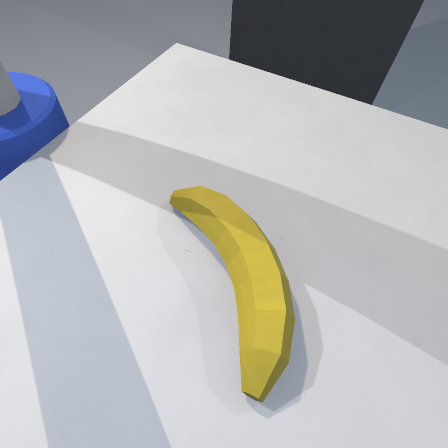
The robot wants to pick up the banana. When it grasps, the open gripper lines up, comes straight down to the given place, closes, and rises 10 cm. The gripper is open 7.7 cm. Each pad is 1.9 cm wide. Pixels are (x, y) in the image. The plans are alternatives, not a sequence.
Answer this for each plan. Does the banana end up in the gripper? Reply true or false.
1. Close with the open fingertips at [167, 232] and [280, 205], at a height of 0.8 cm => true
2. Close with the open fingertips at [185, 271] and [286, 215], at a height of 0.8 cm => true
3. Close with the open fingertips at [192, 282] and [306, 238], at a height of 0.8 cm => true
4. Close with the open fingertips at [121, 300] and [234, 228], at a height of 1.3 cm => false
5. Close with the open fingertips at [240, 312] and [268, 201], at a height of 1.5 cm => false
